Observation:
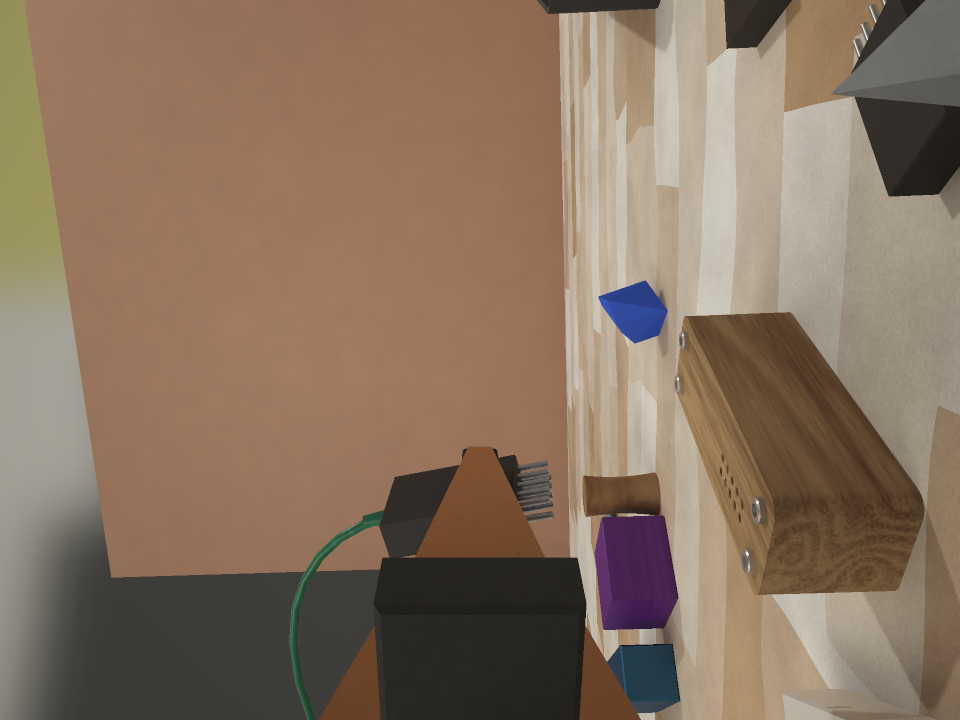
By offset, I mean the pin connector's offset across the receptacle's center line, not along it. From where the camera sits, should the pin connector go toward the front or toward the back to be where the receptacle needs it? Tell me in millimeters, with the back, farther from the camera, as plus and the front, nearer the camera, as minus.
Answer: +4.3 mm

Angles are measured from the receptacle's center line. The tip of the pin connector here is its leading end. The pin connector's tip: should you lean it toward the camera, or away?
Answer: away

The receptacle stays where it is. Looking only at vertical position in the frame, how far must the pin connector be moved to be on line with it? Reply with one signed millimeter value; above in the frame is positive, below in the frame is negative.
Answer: -1.1 mm

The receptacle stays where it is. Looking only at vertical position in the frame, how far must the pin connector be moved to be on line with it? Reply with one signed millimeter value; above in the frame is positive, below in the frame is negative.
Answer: -1.1 mm

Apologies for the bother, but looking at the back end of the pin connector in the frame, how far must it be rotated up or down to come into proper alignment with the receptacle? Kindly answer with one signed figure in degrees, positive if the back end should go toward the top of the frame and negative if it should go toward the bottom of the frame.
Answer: +8°

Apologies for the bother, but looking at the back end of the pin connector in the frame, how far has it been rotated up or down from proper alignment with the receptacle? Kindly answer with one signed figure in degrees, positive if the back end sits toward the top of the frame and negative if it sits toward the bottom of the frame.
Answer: -8°
